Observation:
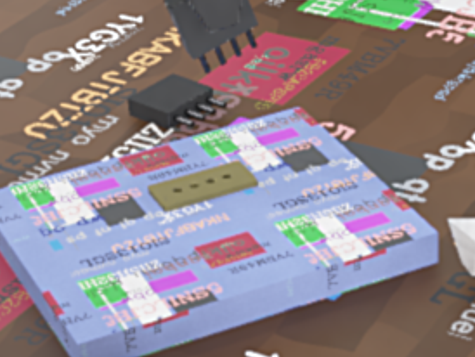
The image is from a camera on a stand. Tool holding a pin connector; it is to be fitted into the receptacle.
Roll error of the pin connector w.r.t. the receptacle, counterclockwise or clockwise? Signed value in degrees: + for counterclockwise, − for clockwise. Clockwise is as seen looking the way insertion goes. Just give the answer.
-4

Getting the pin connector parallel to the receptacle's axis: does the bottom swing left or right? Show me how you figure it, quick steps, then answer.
Bottom at (231, 59)
10 mm back along its center line: (219, 31)
If it were straight, that would be at (228, 27)
The difference has a component of 9.6 px left
At about 3.52 px/mm, that's 9.6 / 3.52 = 2.7 mm
Its back end leans asin(2.7 / 10) = 16° that way, so its bottom points right
Answer: left

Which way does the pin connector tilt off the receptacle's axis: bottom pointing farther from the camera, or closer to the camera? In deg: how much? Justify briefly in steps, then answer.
Bottom at (231, 59)
10 mm back along its center line: (219, 31)
If it were straight, that would be at (228, 27)
The difference has a component of 2.0 px closer to the camera
At about 1.5 px/mm, that's 2.0 / 1.5 = 1.3 mm
Its back end leans asin(1.3 / 10) = 7° that way, so its bottom points farther from the camera
Answer: farther, 7°

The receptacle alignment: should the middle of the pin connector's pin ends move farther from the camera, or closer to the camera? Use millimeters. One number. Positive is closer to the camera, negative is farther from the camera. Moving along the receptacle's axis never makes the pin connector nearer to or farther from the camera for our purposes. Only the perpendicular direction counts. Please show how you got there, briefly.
Bottom at (231, 59), receptacle at (202, 182)
Gap along the axis ≈ 26.6 mm
Pushed straight in, it lands at (238, 140)
Its miss has a component of 38.5 px farther from the camera
Scale that way ≈ 1.67 px/mm
Offset = 38.5 / 1.67 = 23.1 mm
Answer: 23.1
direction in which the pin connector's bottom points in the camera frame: [0.31, 0.66, 0.68]
